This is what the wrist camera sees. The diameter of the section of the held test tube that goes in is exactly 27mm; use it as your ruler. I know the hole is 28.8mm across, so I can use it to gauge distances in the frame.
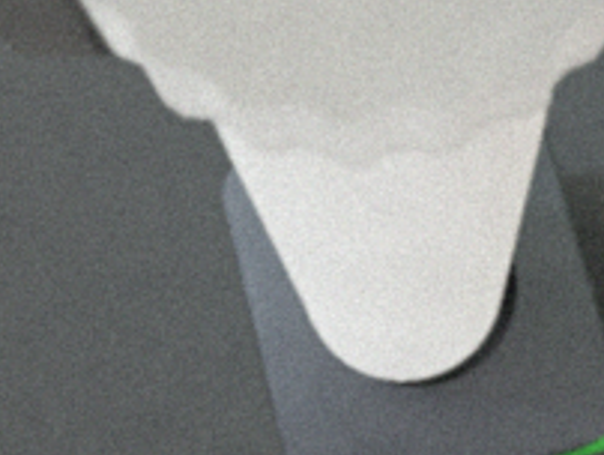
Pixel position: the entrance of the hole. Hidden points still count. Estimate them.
[419, 287]

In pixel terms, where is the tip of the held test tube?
[404, 282]

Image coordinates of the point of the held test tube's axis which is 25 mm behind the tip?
[400, 246]

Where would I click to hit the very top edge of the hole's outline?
[421, 191]

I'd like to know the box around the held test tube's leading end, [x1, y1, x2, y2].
[317, 198, 490, 369]

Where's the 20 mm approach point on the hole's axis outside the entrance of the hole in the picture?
[409, 268]

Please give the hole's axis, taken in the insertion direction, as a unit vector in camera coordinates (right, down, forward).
[-0.02, 0.24, 0.97]

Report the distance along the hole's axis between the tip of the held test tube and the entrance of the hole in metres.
Can't tell exactly from nearly end-on: about 0.0000 to 0.0140 m. A side view would settle it.

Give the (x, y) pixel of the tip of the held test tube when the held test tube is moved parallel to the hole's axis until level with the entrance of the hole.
[410, 293]

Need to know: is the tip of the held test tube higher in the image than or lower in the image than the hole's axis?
lower

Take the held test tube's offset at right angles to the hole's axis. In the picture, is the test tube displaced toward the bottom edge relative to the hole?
Yes

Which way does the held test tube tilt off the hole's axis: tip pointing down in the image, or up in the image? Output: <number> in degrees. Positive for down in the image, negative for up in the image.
2.7

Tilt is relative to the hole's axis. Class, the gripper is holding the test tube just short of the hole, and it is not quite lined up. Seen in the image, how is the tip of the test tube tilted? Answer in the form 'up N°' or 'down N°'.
down 2.7°

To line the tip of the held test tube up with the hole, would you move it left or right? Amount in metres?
0.0013 m right

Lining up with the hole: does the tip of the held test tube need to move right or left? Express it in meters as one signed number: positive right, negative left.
0.0013
